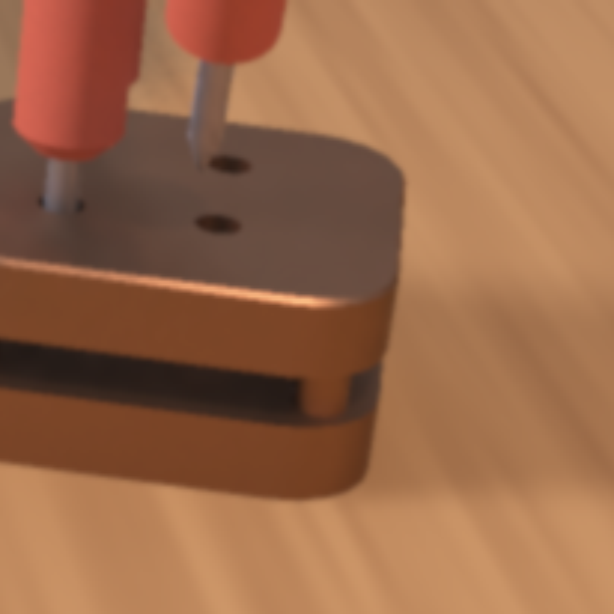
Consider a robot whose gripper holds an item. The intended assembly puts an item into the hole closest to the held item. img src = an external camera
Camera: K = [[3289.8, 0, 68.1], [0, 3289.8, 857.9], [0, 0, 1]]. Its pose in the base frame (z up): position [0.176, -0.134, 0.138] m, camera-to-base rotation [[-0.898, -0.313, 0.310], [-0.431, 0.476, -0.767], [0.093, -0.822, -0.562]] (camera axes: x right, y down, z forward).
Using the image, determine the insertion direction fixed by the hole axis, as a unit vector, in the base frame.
[0.00, 0.00, -1.00]
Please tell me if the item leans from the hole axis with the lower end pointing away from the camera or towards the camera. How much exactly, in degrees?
Away, 28 deg
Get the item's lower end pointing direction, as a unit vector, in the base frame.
[0.19, -0.42, -0.89]
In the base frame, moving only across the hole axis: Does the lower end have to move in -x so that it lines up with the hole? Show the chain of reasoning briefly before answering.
Move right ≈ 2.3 mm, along [-0.93, -0.35, 0.00]
Move away from the camera ≈ -0.3 mm, along [0.35, -0.93, 0.00]
x: 2.3 × -0.93 + -0.3 × 0.35 = -2.2 mm
Answer: Yes
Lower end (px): (199, 170)
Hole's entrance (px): (218, 224)
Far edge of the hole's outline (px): (219, 215)
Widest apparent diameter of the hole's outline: 48 px
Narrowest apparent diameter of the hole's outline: 19 px
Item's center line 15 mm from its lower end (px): (218, 55)
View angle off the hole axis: 67 deg
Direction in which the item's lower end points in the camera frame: [-0.07, 0.47, 0.88]
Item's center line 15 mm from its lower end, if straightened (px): (219, 8)
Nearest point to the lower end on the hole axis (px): (224, 174)
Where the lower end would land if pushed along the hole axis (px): (193, 220)
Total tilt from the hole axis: 28 deg
